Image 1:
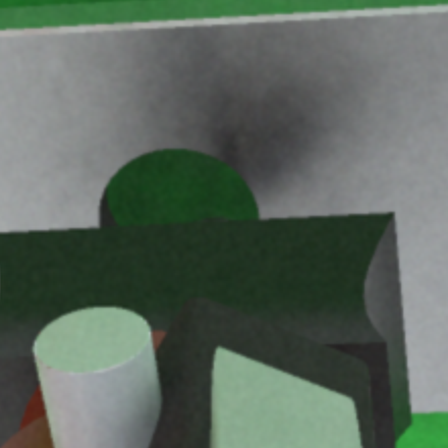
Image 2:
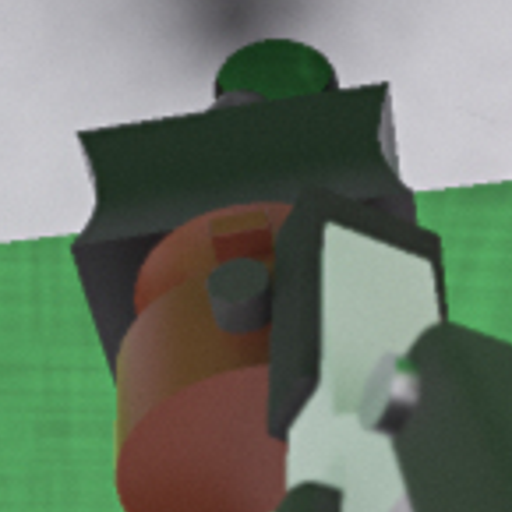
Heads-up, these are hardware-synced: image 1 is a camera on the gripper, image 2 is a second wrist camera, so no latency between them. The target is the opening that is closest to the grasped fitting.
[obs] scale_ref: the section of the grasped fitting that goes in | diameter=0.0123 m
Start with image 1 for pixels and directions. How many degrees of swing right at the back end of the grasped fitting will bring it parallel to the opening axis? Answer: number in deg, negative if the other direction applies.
1

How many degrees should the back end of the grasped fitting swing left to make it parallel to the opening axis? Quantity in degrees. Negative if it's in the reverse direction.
-1

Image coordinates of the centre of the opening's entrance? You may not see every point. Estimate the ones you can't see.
(179, 221)

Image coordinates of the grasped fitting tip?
(220, 252)

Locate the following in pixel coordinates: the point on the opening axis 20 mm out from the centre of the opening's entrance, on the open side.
(153, 346)

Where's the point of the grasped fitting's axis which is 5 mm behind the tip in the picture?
(214, 284)

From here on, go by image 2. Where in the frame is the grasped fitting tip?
(242, 115)

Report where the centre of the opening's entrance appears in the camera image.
(276, 89)

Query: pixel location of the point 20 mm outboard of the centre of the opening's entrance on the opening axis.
(285, 210)

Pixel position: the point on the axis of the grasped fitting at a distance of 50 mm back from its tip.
(275, 472)

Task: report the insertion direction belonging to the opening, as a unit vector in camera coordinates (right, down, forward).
[-0.08, -0.68, 0.73]

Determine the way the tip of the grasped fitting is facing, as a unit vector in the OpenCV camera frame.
[-0.10, -0.65, 0.75]

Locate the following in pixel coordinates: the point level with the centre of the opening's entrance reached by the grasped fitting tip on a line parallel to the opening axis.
(240, 89)

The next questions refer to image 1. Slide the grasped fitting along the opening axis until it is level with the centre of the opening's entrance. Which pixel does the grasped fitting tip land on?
(225, 225)

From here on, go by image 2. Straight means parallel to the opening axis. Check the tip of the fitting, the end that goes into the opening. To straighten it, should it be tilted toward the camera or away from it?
Toward the camera

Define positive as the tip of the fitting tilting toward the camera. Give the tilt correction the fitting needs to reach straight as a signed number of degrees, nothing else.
2
